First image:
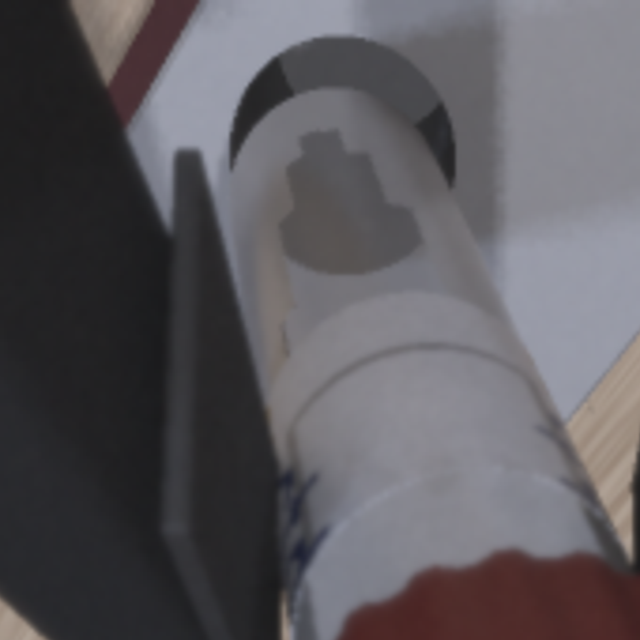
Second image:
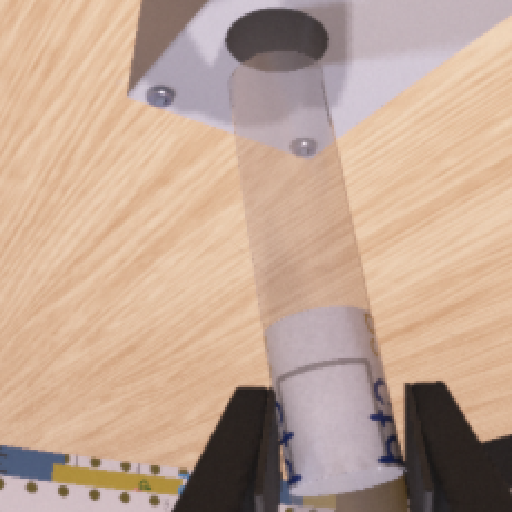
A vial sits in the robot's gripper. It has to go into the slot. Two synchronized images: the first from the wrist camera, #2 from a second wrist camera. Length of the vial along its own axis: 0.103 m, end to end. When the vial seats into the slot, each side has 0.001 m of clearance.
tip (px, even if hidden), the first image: (334,199)
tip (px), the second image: (275,77)

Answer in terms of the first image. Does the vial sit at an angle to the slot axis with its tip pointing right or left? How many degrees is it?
left, 8.5 deg
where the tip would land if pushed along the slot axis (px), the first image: (340,172)
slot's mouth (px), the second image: (277,41)
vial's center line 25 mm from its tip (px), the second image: (293,190)
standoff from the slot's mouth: 8 mm
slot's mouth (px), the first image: (342,160)
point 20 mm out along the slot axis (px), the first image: (326,232)

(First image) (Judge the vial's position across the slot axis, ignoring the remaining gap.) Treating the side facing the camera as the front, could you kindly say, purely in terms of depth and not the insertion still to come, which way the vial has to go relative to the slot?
Toward the front

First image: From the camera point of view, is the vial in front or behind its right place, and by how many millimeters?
Behind, 1 mm
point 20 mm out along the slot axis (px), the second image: (274,127)

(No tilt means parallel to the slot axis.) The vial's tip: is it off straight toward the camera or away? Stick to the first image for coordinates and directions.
Away, by 2.7°.
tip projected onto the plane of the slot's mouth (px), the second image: (276,44)
